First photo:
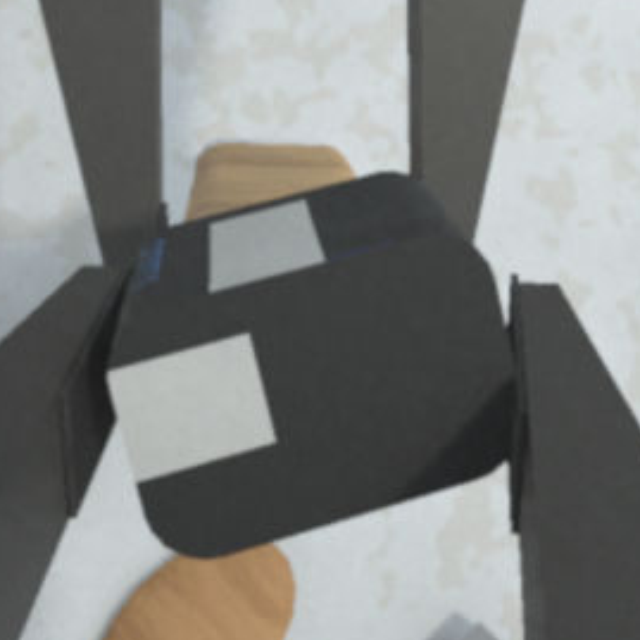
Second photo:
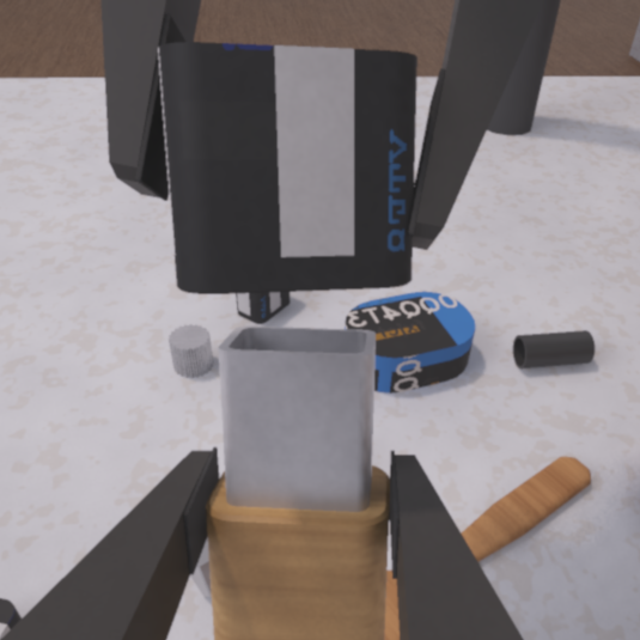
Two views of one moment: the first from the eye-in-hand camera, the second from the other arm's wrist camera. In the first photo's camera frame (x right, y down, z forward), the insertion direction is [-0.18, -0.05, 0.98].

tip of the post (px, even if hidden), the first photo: (300, 392)
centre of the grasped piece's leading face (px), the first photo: (300, 297)
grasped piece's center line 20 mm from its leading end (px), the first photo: (318, 376)
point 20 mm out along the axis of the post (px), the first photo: (312, 473)
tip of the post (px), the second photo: (300, 339)
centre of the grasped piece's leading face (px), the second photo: (293, 278)
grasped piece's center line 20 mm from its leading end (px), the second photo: (288, 99)
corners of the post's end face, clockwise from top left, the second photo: (237, 325), (376, 330), (372, 356), (215, 350)
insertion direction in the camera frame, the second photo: [-0.02, 0.95, 0.32]
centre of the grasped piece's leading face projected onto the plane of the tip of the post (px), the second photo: (294, 367)
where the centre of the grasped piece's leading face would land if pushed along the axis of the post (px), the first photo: (295, 267)

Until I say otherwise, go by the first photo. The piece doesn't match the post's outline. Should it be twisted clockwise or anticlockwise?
clockwise

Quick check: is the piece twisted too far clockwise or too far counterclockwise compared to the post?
counterclockwise

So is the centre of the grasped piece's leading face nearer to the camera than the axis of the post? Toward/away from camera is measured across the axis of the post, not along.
yes

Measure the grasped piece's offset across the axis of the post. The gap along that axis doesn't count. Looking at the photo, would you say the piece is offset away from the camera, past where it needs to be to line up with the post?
No

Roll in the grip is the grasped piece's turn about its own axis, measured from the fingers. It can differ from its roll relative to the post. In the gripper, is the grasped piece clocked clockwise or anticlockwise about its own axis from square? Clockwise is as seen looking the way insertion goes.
anticlockwise

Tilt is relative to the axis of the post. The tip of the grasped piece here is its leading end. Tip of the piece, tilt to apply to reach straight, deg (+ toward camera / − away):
-2.0°

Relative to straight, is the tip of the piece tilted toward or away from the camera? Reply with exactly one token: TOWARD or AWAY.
TOWARD

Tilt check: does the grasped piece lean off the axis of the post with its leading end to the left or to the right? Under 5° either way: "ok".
ok

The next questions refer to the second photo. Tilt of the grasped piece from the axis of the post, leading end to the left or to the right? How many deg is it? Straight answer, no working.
right, 0.8°

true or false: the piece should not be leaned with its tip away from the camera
false

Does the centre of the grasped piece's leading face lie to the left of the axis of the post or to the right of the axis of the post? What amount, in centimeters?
left, 0.08 cm

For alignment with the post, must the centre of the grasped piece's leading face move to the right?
yes
